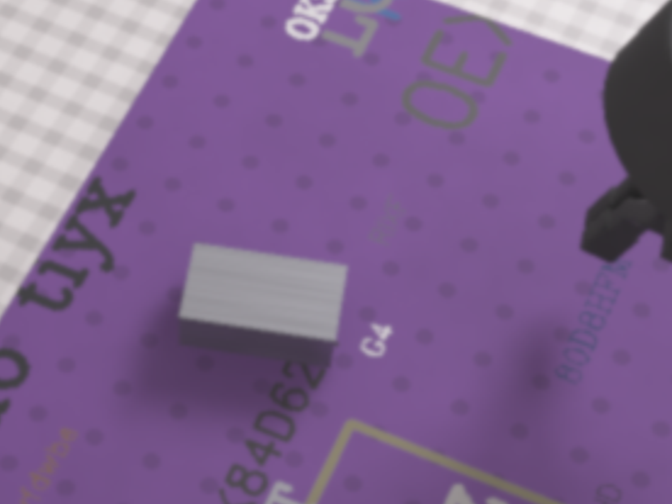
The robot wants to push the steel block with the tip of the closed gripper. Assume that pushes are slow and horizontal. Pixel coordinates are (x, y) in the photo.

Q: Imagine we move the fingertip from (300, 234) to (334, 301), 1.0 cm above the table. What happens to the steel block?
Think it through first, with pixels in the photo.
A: In the photo, it goes mostly down.
The center of mass is at (262, 305).
The push's line passes right of the center of mass.
Pushing down, right of the center of mass, turns it clockwise.
Answer: It slides, and turns clockwise by about 30° (seen from above).
